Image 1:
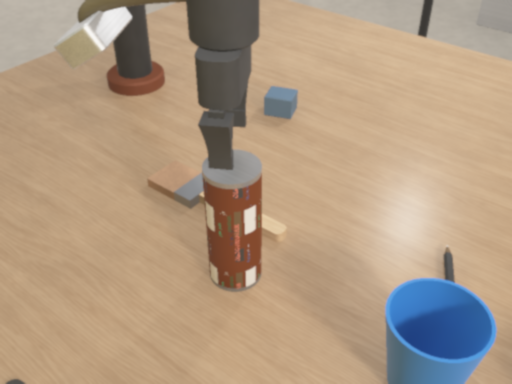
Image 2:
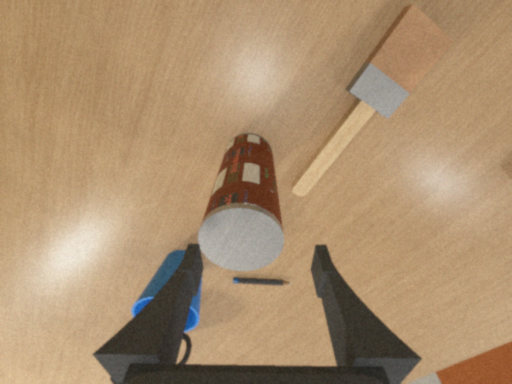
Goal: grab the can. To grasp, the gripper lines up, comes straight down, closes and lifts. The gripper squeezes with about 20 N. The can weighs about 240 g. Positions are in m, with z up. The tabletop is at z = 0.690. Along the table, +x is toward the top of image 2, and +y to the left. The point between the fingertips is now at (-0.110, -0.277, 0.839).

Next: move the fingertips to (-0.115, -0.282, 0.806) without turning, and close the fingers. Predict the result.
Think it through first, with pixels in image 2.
Open fingertips: (220, 224) and (309, 224)
Their height above the table: 0.116 m
Way in: a finger hits the can at (208, 253).
Answer: A finger hits the can on the way in.

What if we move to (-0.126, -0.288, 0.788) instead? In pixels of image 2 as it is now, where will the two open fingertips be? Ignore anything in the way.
(231, 219) and (310, 220)

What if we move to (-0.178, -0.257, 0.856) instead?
(178, 348) and (272, 349)

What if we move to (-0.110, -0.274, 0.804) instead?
(208, 216) and (297, 217)

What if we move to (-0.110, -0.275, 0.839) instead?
(197, 256) and (308, 257)
